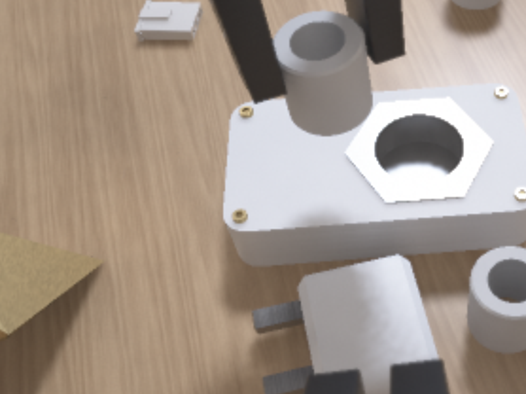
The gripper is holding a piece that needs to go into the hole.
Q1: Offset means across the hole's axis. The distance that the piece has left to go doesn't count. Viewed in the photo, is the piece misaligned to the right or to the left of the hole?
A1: Left
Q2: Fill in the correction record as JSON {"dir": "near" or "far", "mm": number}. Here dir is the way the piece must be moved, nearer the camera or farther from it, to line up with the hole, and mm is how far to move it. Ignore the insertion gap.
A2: {"dir": "far", "mm": 7.3}
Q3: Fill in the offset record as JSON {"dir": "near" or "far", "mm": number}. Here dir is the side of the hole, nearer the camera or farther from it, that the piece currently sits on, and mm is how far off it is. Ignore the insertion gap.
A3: {"dir": "near", "mm": 7.3}
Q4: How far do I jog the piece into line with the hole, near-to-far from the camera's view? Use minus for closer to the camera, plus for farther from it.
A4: +7.3 mm
